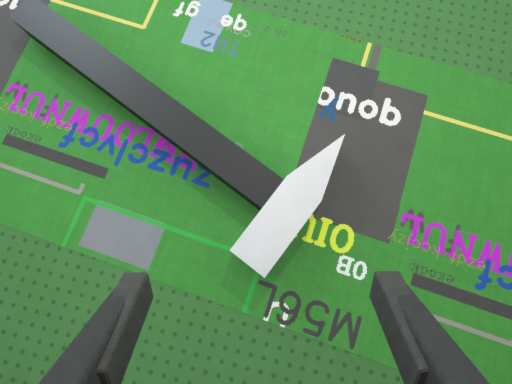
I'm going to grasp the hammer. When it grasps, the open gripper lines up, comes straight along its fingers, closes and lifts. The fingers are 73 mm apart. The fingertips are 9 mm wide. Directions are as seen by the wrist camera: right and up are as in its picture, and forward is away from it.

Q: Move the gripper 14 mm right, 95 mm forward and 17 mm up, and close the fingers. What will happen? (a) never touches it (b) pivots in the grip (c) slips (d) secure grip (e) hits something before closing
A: a

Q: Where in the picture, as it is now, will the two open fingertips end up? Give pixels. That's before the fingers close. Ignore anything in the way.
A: (222, 214) and (338, 213)

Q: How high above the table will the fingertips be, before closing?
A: 32 mm
